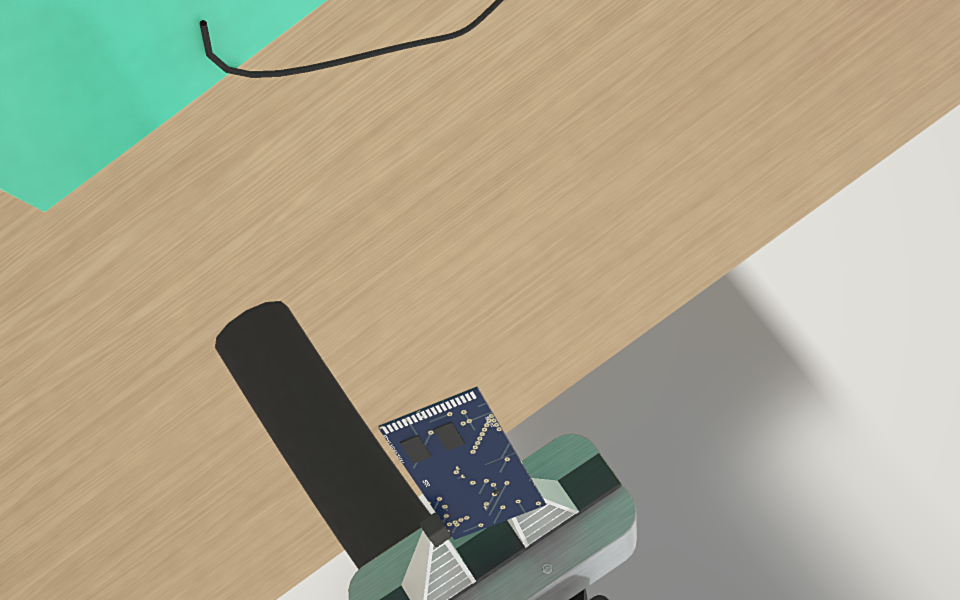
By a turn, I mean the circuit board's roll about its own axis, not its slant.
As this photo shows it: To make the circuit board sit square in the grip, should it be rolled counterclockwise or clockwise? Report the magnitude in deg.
counterclockwise, 19°

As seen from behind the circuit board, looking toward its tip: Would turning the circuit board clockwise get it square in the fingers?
yes

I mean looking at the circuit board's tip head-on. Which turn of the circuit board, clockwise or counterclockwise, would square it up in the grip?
counterclockwise
